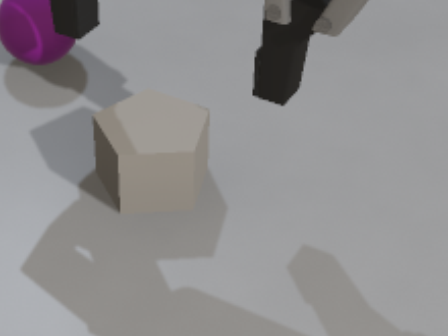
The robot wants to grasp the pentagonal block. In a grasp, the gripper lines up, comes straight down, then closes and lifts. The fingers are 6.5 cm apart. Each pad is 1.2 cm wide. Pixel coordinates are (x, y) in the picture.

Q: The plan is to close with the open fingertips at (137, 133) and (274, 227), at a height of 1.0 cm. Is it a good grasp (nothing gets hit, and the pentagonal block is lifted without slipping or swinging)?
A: No
